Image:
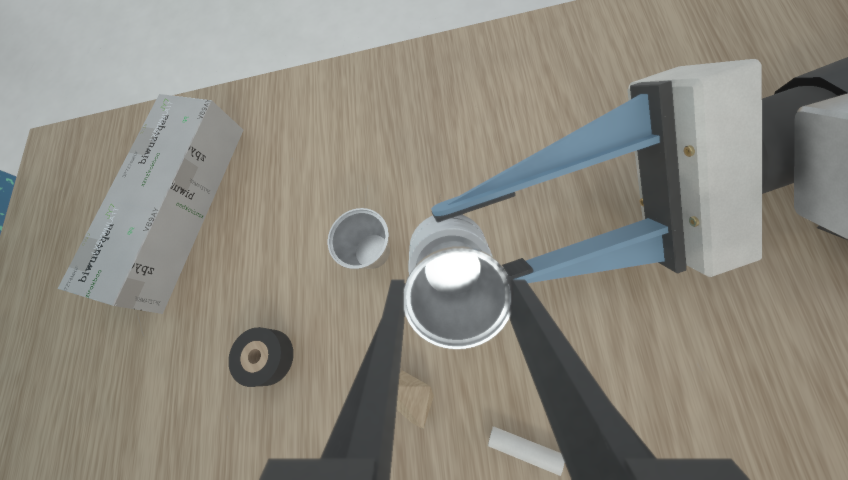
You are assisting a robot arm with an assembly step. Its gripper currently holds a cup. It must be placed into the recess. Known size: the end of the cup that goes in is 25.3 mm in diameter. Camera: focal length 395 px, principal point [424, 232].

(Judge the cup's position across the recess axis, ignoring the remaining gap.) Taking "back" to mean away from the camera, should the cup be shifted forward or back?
back
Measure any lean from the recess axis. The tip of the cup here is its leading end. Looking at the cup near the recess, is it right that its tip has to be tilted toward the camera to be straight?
Yes
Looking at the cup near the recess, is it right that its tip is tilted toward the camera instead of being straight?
No
